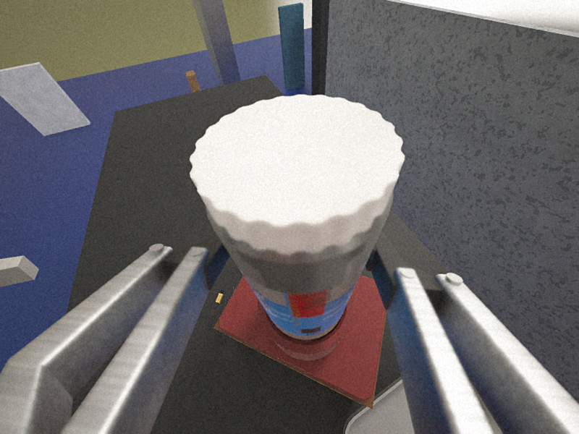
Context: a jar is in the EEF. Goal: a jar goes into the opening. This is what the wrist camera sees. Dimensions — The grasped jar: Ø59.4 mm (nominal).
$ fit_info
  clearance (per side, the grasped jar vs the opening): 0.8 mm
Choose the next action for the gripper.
It's lined up and straight, so guide it straight in.
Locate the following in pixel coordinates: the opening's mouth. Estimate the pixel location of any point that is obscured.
(304, 297)
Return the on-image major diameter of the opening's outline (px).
80 px
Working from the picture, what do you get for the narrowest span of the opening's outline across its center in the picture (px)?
77 px
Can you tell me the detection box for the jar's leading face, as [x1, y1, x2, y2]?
[269, 263, 340, 336]
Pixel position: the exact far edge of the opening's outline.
(302, 261)
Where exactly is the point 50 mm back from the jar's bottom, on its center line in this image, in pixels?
(302, 269)
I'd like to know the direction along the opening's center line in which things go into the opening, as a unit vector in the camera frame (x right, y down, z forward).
[0.08, 0.61, 0.79]
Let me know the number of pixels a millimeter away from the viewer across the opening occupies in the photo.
1.3
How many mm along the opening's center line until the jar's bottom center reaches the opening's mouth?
Can't tell exactly from this far: probably 0 to 12 mm. A closer look would help.
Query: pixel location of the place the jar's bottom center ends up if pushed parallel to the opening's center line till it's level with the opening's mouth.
(304, 297)
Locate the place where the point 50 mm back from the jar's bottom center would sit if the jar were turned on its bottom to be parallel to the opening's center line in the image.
(302, 269)
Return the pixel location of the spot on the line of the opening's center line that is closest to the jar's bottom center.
(304, 296)
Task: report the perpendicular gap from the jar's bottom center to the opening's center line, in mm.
0.3 mm
